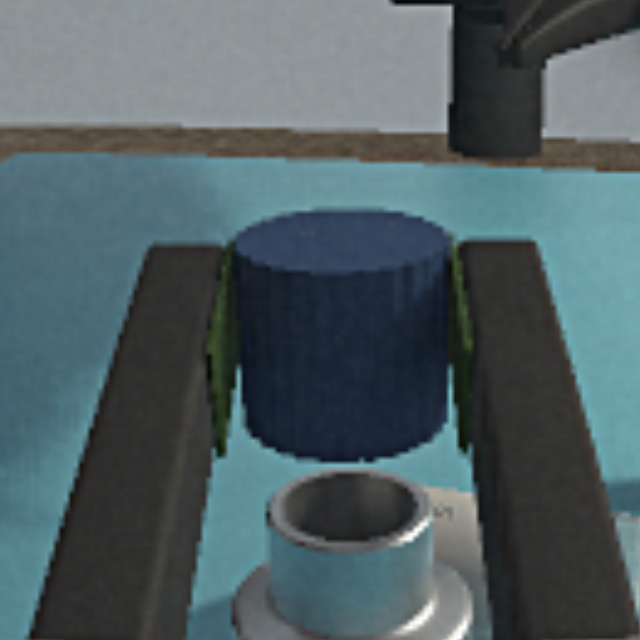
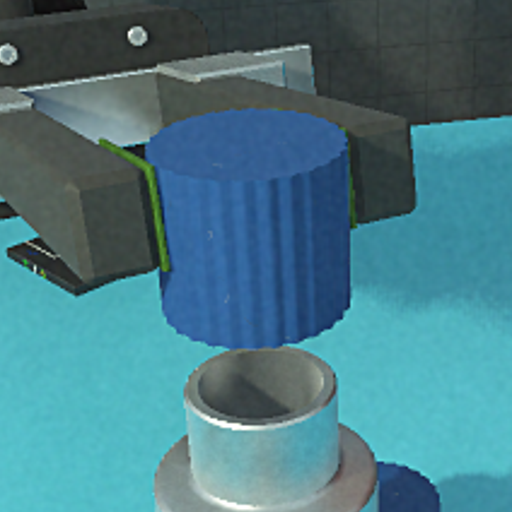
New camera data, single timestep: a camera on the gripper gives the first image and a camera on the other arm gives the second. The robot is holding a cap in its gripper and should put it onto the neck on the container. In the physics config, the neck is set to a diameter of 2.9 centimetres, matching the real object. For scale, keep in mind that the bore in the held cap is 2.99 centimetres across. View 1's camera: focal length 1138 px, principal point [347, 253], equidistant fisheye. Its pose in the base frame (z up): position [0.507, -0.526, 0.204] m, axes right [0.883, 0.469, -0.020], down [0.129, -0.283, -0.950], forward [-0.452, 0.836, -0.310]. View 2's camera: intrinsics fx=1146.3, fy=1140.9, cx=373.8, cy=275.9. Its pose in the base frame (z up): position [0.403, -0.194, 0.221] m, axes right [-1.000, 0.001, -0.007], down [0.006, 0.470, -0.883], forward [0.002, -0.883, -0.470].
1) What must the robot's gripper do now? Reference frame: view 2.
It's lined up and straight, so guide it straight on.

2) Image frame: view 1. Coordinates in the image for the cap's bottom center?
[345, 414]

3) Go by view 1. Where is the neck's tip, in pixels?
[349, 505]

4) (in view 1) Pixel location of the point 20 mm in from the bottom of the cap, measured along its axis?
[342, 302]

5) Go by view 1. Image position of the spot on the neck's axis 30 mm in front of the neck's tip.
[345, 347]

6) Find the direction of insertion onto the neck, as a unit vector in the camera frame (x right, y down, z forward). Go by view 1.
[0.02, 0.95, 0.31]

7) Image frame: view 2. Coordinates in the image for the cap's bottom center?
[257, 301]

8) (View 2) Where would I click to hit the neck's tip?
[260, 382]

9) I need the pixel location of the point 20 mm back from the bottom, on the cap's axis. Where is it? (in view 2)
[250, 201]

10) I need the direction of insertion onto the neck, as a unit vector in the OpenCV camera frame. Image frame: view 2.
[0.01, 0.88, 0.47]

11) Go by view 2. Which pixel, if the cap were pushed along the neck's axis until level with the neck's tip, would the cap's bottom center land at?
[262, 382]

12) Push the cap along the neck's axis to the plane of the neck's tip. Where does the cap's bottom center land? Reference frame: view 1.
[347, 505]
